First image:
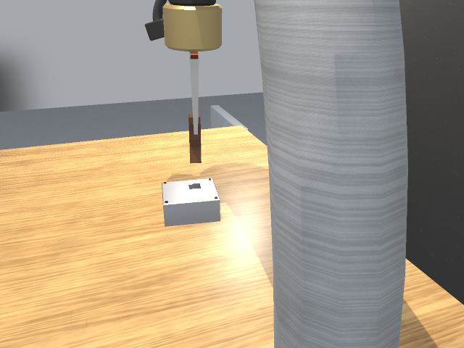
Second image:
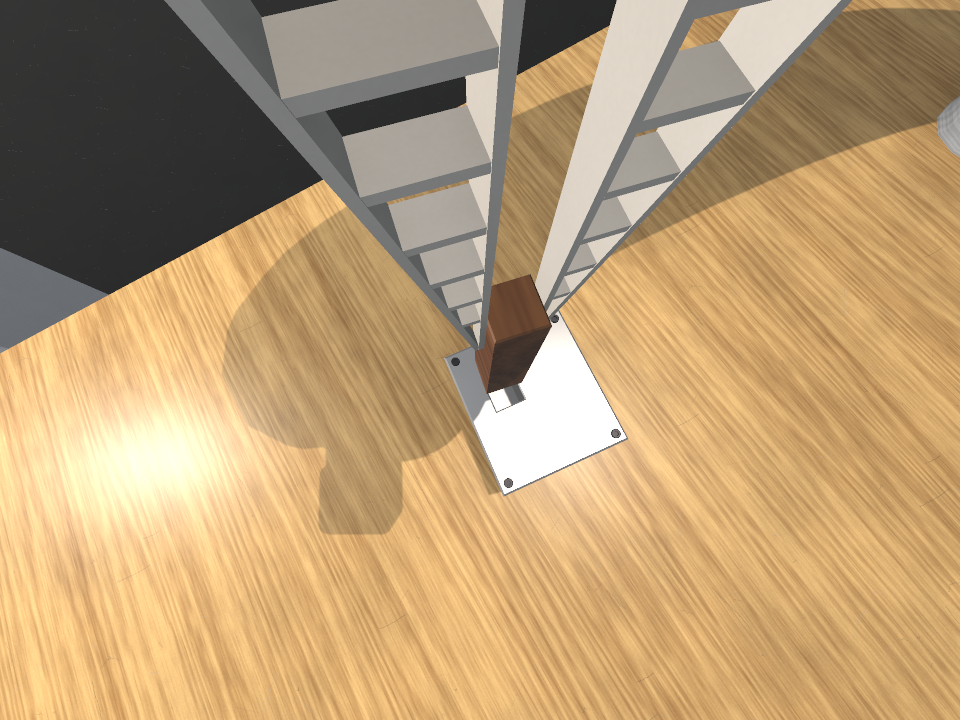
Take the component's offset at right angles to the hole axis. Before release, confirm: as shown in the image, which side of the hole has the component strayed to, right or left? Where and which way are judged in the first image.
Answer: Right

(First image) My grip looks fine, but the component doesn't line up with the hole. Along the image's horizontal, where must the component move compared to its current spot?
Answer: To the left of it.

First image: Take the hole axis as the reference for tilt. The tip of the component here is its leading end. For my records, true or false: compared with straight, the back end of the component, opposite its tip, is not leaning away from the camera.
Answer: True

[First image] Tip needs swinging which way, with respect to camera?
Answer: Toward the camera.

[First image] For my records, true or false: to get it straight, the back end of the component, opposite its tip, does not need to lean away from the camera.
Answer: False

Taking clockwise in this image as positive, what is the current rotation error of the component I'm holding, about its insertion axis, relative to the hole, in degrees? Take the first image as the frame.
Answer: +5.1°

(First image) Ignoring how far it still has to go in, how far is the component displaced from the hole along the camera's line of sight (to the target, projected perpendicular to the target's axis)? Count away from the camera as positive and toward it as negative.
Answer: +3.2 mm
